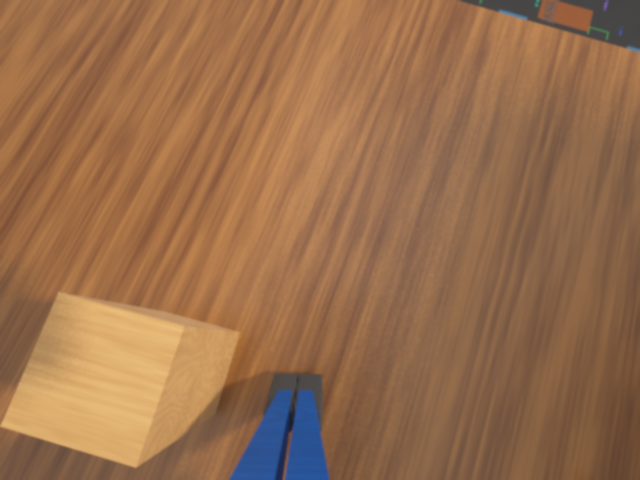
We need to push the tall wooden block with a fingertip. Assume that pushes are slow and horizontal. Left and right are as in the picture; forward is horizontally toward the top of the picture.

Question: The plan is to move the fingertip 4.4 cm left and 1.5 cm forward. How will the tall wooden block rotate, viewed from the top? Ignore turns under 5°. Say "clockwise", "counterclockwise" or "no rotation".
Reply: counterclockwise

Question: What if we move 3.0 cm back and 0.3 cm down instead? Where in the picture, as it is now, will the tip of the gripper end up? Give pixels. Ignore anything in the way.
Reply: (297, 460)

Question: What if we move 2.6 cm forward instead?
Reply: (299, 318)

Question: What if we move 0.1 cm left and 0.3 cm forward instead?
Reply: (295, 375)

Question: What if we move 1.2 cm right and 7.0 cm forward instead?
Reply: (325, 223)

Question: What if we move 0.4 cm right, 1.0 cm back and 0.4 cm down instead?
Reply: (308, 406)
